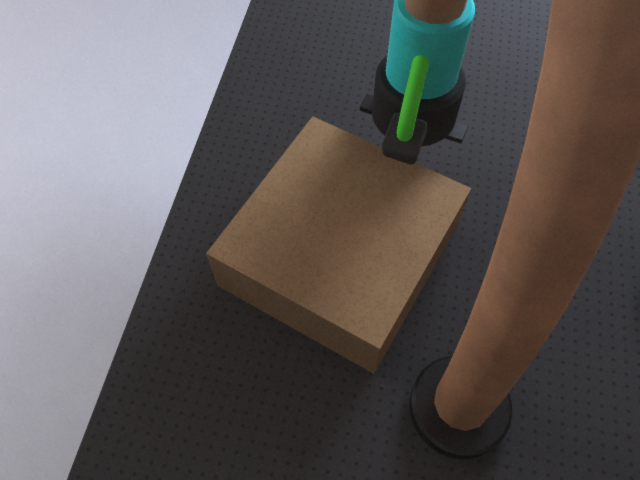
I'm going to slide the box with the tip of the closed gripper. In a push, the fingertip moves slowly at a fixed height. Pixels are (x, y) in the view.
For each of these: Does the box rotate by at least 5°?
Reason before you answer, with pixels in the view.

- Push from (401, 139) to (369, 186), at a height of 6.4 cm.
Center of mass: (341, 238)
Looking along the push, its line passes 0.3 cm left of the center of mass.
That leaves almost no lever to turn it.
Answer: No.
